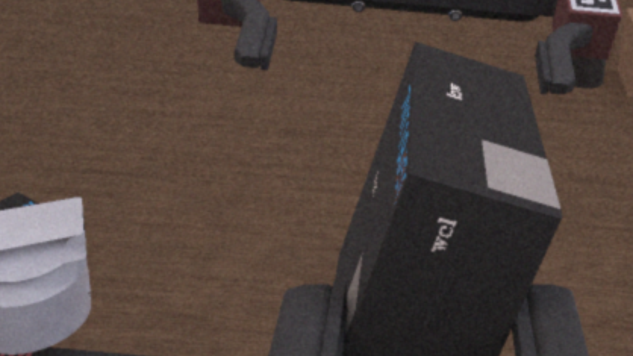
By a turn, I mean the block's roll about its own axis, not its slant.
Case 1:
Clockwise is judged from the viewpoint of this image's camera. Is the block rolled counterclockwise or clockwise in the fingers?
Clockwise
